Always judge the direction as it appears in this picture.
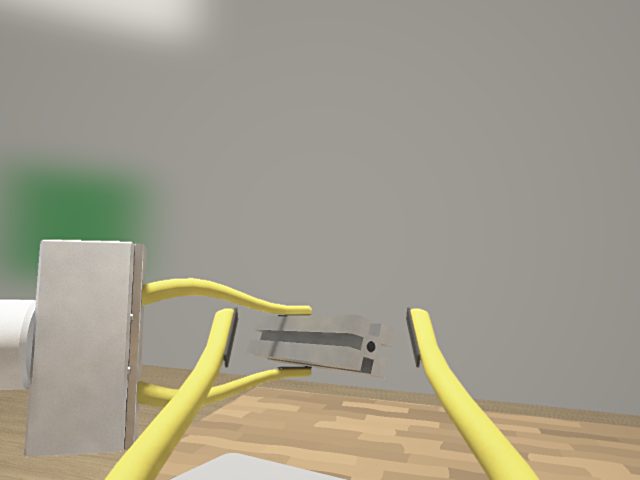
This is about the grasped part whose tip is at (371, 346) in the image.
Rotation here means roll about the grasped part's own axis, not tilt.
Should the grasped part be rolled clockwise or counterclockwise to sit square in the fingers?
Counterclockwise
